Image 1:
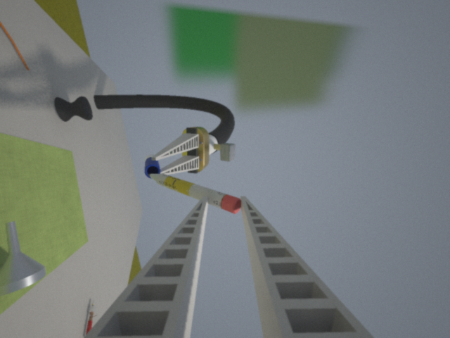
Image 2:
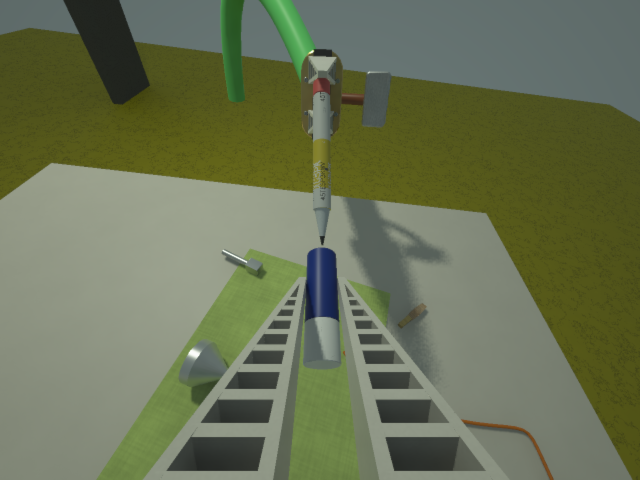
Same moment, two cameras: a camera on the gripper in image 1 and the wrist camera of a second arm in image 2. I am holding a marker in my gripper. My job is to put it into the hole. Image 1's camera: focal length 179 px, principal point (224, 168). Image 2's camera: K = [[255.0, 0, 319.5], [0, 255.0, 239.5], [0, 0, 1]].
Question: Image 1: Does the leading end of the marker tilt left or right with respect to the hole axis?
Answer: Left
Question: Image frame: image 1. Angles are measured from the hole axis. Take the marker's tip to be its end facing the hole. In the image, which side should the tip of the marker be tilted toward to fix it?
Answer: Right
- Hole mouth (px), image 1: (152, 171)
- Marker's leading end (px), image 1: (148, 174)
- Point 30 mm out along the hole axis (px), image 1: (153, 179)
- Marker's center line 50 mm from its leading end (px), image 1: (176, 184)
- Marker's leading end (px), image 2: (322, 245)
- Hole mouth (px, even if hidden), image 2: (321, 255)
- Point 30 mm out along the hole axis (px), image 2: (321, 220)
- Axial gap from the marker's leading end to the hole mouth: 12.2 mm
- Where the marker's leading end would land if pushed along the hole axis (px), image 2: (322, 260)
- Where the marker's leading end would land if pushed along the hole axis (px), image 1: (148, 171)
